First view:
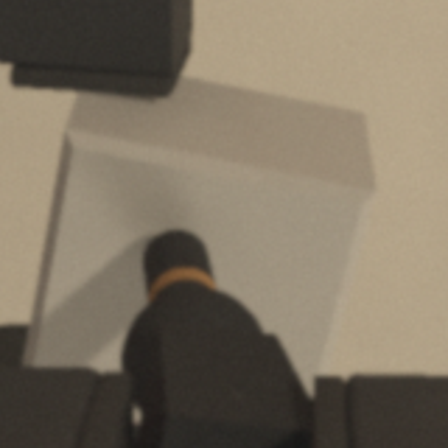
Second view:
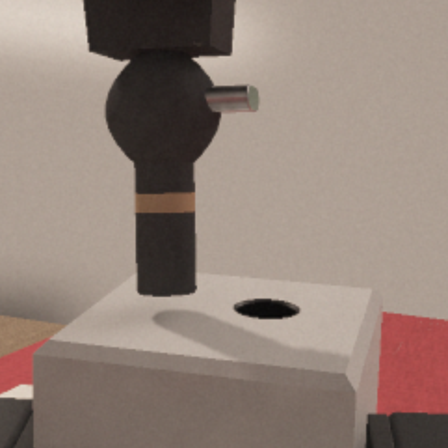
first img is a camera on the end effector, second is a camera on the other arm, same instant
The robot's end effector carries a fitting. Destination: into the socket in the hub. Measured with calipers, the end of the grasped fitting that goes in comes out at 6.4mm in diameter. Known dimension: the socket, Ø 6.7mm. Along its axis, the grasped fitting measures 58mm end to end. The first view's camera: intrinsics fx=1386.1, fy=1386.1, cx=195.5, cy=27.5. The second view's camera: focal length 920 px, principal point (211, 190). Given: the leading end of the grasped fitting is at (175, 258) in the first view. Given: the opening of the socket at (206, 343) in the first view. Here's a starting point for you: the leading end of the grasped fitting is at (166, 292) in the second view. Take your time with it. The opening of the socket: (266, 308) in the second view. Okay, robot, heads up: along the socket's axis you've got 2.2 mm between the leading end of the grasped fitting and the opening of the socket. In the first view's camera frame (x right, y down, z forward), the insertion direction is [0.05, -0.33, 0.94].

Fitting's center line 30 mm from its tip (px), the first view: (209, 434)
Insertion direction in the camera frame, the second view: [-0.02, 0.98, 0.18]
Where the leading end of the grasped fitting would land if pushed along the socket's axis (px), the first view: (176, 247)
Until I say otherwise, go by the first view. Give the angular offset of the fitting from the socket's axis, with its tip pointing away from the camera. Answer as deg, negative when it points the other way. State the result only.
3.7
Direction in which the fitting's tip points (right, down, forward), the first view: [-0.10, -0.28, 0.95]
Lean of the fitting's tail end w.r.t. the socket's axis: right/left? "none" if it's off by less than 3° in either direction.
Right
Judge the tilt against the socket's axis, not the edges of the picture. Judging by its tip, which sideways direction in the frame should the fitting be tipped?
Right
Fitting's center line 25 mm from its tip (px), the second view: (162, 56)
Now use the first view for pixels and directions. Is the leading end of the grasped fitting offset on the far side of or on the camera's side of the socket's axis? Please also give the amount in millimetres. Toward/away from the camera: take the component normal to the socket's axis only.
Camera's side, 10.4 mm
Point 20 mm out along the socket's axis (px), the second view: (272, 126)
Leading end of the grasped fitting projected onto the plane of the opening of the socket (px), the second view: (166, 312)
